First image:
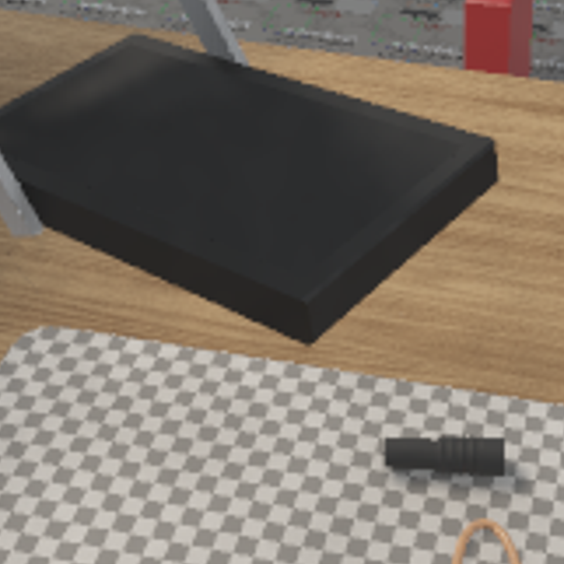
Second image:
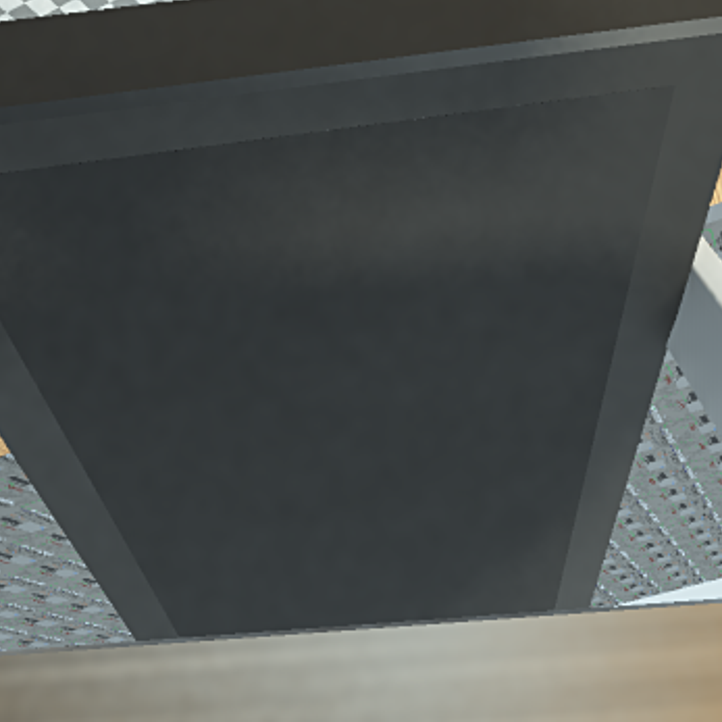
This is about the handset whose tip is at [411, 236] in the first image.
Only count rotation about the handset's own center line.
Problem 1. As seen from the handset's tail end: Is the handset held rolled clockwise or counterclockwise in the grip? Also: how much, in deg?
counterclockwise, 4°
